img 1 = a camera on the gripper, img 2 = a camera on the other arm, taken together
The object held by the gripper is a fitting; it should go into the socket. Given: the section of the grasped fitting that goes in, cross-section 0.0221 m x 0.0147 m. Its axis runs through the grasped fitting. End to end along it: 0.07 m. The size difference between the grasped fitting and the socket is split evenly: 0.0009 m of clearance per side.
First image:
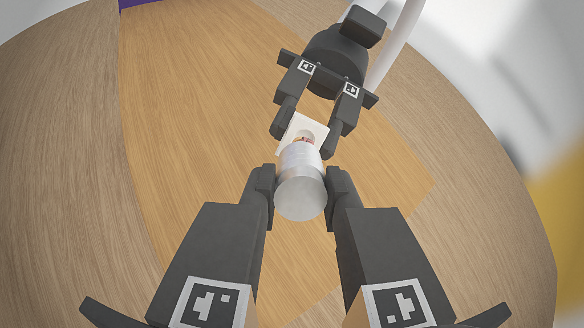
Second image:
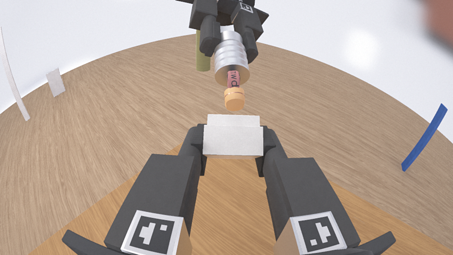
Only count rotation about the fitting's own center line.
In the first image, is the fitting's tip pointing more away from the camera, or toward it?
away
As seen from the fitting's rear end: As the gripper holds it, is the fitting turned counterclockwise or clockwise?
clockwise
